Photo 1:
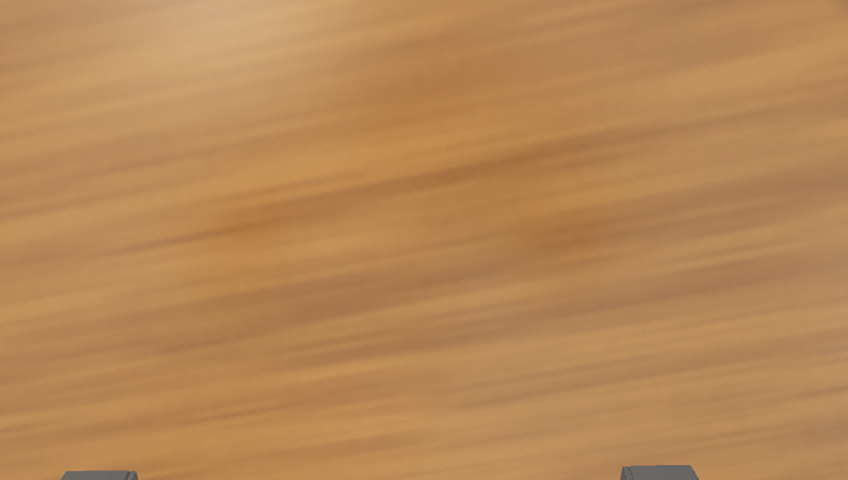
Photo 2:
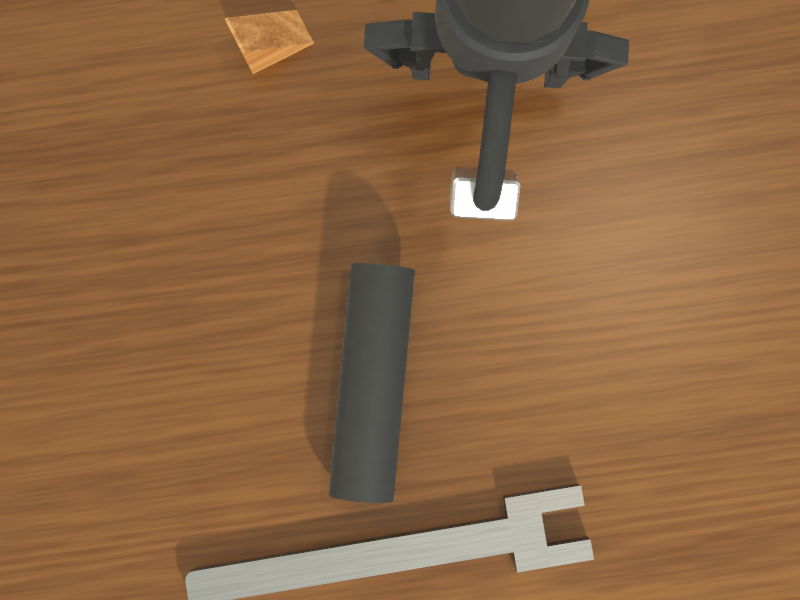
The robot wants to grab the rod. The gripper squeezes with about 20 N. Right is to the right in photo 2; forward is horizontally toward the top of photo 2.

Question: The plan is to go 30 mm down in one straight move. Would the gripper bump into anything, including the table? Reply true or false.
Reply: false
